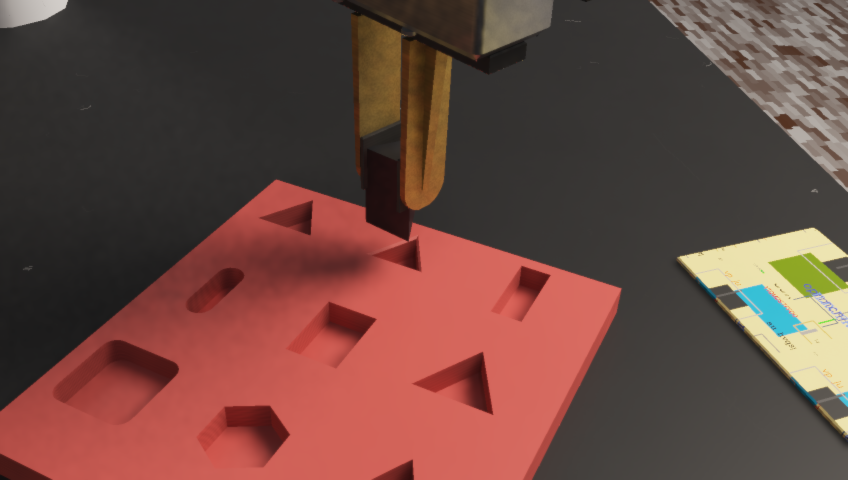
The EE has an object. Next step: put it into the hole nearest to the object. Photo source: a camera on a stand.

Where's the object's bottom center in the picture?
x=396, y=224
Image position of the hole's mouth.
x=402, y=253
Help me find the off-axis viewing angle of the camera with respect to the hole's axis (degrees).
53
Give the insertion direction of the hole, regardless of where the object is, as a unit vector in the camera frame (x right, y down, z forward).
[-0.03, 0.80, 0.59]
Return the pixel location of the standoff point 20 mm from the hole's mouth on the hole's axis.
x=403, y=210
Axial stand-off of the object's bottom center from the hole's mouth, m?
0.0148 m
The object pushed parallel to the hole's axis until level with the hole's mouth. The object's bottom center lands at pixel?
x=396, y=255
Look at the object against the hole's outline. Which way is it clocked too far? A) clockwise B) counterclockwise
A
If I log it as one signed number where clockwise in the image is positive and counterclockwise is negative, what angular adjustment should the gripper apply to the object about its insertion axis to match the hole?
-10°
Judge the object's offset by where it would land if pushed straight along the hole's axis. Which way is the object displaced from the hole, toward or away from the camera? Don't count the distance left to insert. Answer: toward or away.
toward
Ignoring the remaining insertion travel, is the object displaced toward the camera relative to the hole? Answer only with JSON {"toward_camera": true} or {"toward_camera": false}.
{"toward_camera": true}
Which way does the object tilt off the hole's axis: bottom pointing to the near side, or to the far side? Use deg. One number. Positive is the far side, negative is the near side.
0
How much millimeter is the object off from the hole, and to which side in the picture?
2.4 mm to the left
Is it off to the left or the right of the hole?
left
